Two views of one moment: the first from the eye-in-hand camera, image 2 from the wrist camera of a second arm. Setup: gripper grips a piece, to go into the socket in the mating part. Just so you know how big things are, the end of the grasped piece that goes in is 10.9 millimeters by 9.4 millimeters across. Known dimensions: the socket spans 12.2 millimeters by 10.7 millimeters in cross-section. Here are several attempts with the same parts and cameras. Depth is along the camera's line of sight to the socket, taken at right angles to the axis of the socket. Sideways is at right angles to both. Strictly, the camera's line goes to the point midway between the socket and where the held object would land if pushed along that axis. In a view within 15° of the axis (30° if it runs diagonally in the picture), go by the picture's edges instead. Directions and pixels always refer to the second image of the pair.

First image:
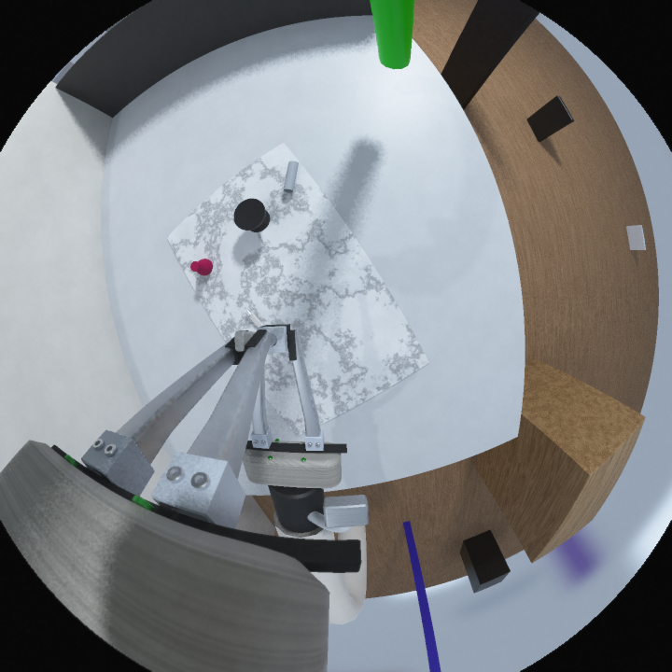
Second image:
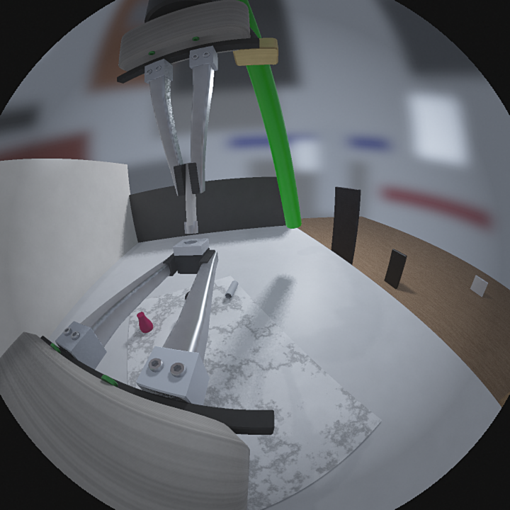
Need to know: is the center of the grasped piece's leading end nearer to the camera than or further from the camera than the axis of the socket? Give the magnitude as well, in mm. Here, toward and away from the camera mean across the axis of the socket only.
1 mm further

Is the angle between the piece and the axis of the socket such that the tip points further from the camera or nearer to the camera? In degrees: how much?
9° nearer

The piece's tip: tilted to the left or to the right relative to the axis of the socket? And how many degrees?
3° left
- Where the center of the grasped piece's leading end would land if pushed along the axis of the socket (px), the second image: [193, 241]

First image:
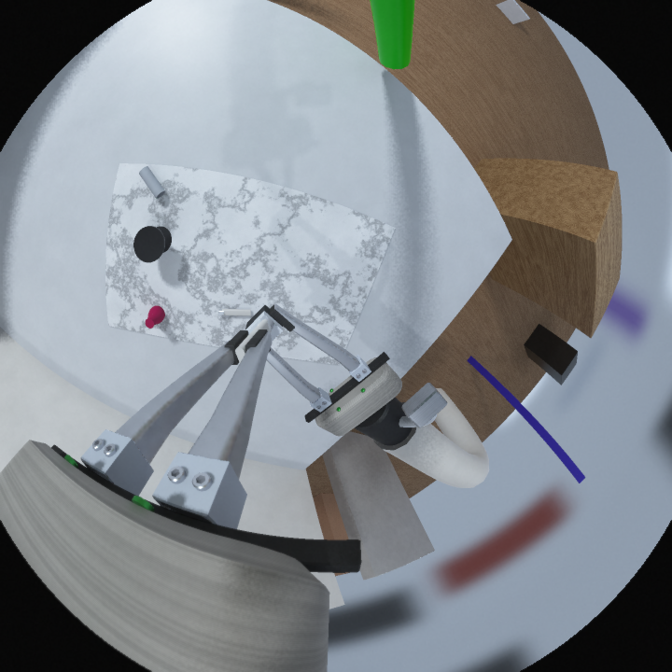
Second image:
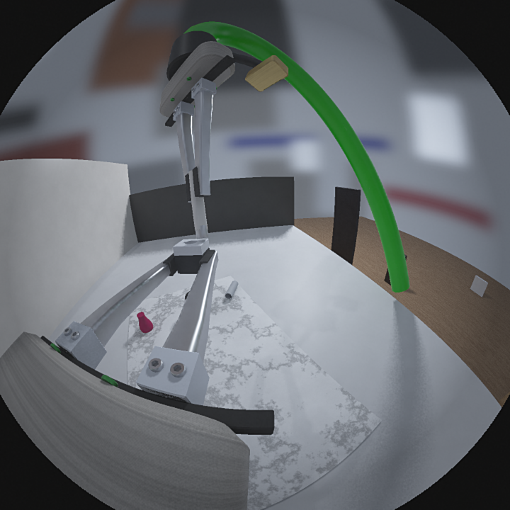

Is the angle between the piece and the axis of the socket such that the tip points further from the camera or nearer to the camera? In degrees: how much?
16° nearer

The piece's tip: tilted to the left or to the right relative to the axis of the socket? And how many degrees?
2° right
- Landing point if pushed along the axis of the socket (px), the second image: [203, 240]

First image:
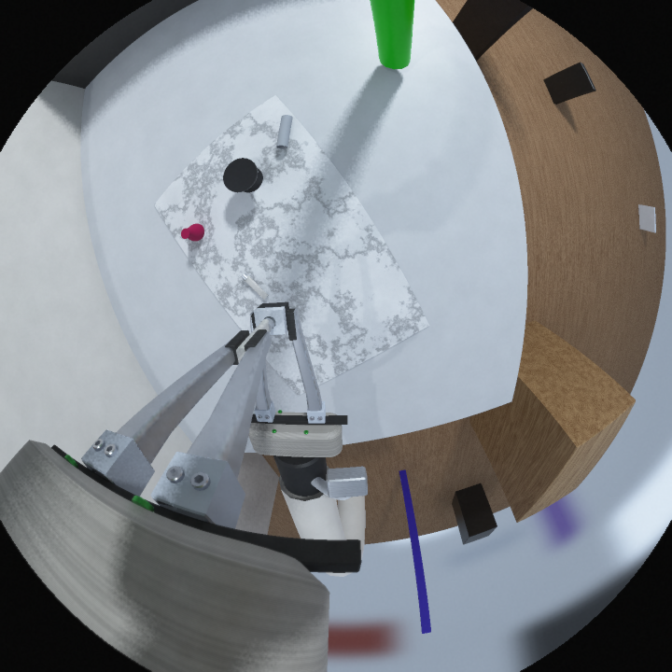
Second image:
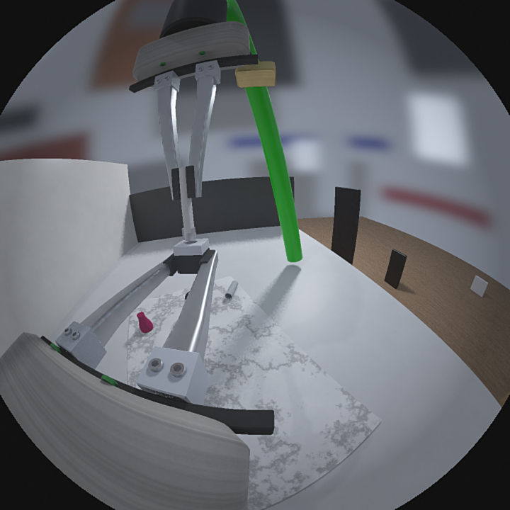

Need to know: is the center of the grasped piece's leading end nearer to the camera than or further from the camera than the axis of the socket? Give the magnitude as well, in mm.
0 mm

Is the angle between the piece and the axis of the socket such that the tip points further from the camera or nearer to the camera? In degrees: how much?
0°

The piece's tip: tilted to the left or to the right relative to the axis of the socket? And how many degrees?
0°
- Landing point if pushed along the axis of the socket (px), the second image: [191, 242]
